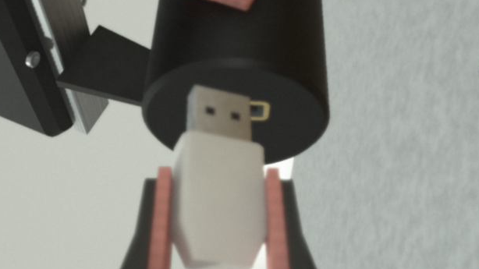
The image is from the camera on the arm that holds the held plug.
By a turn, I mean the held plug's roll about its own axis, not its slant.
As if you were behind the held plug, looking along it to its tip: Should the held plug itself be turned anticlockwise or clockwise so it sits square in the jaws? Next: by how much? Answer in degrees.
20.3° anticlockwise
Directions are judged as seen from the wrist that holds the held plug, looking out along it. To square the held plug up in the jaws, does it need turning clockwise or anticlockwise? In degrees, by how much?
20.3° anticlockwise
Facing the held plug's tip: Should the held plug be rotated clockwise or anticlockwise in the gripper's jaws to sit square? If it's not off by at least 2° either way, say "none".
Clockwise
